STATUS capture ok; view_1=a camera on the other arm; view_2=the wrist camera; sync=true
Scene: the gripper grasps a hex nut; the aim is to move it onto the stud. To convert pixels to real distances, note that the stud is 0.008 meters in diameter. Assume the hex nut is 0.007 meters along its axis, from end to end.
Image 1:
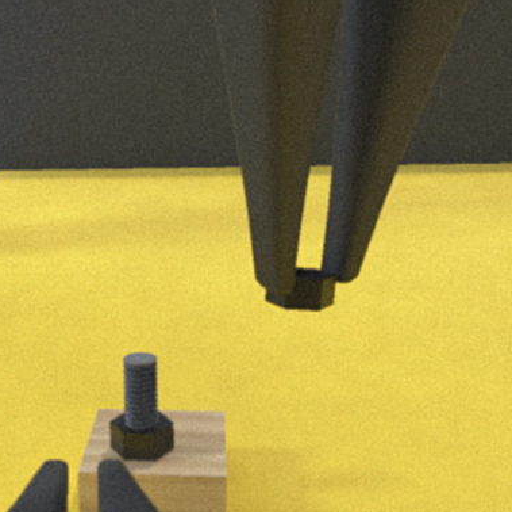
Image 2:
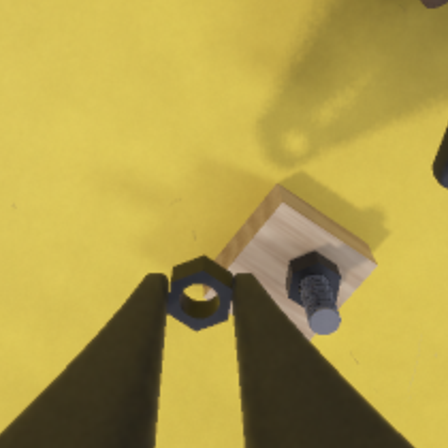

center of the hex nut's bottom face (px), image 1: (299, 303)
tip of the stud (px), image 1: (140, 357)
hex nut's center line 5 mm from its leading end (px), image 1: (301, 281)
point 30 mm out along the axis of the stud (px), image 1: (137, 224)
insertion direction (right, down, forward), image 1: [0.04, 0.95, 0.29]
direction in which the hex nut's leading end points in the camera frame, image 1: [-0.02, 0.96, 0.26]
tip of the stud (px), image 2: (325, 322)
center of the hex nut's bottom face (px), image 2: (201, 284)
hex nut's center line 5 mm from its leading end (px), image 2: (199, 297)
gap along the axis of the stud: 11.8 mm
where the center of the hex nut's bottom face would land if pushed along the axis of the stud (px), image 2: (200, 257)
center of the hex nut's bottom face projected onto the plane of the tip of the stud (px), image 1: (297, 354)
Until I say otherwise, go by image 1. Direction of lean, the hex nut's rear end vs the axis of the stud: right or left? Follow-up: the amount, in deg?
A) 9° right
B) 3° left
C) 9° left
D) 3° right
D
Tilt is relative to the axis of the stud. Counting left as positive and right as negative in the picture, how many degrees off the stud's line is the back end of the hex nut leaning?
-3°
